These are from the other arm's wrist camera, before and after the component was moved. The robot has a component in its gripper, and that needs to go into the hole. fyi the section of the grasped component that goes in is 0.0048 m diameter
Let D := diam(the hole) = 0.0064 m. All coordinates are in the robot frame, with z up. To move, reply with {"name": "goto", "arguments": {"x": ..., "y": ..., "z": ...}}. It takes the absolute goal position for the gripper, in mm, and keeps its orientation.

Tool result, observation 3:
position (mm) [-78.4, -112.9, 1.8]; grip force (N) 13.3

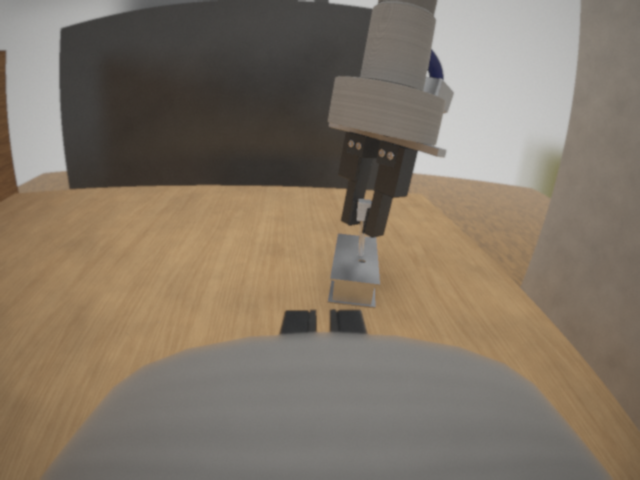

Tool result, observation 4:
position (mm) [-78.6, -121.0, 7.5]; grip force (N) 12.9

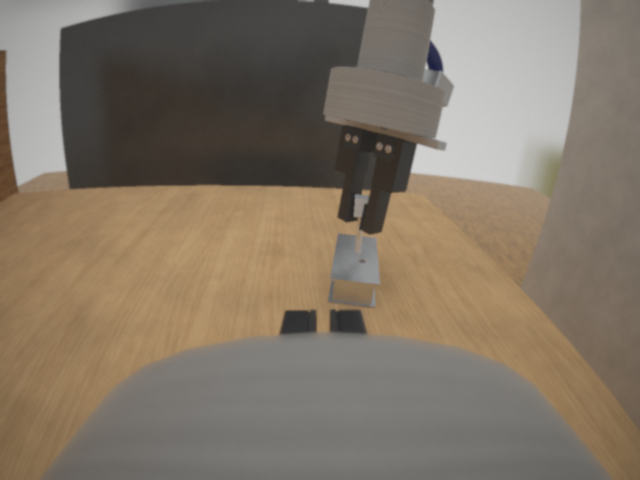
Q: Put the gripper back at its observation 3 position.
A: {"name": "goto", "arguments": {"x": -78.4, "y": -112.9, "z": 1.8}}

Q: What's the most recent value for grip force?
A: 12.9 N
